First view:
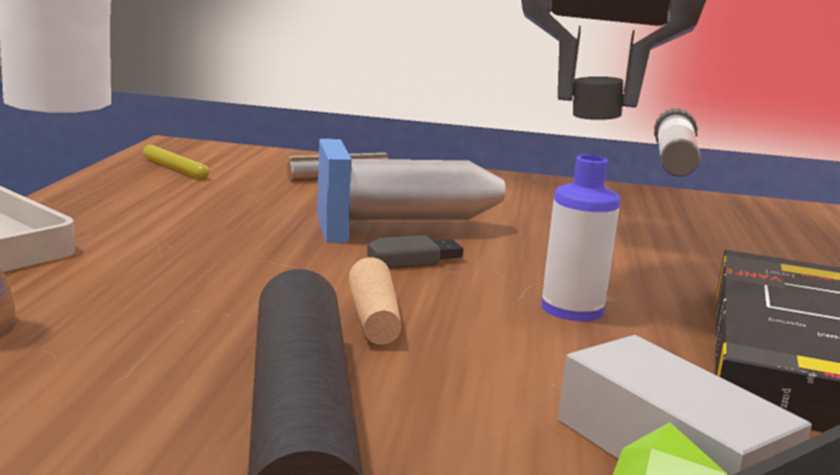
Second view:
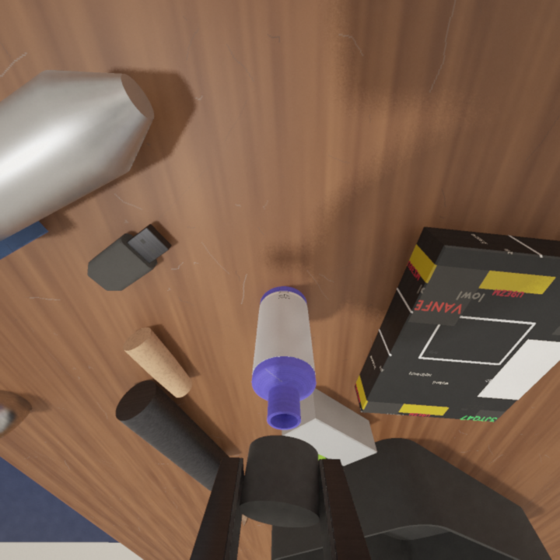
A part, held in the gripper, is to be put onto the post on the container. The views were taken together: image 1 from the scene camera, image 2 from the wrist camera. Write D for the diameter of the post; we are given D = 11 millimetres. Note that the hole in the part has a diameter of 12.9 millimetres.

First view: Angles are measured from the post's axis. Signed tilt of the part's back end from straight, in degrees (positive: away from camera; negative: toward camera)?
-2°
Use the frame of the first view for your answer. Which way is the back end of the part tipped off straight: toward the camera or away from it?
The back end is tipped toward the camera.
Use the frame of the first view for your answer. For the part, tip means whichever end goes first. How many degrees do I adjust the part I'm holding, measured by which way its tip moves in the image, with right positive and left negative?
-5°
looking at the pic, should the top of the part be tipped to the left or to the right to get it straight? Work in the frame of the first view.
right
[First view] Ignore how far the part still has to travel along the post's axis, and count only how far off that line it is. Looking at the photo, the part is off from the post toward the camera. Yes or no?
No
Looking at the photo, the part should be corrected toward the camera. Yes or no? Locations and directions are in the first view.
Yes
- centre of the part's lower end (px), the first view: [597, 115]
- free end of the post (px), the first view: [592, 158]
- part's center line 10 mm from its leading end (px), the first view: [598, 87]
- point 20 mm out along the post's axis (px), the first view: [599, 102]
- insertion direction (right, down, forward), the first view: [-0.07, 0.95, 0.32]
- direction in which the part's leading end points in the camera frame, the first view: [0.03, 0.94, 0.33]
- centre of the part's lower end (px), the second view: [283, 451]
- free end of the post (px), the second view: [284, 421]
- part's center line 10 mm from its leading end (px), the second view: [279, 499]
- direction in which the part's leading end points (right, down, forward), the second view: [0.11, -0.58, 0.81]
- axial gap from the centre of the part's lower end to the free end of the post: 14 mm
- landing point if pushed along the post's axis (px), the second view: [283, 401]
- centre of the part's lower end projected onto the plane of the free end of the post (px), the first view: [592, 151]
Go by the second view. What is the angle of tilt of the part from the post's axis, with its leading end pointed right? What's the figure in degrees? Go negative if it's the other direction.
+5
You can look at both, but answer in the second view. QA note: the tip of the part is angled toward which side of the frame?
Right
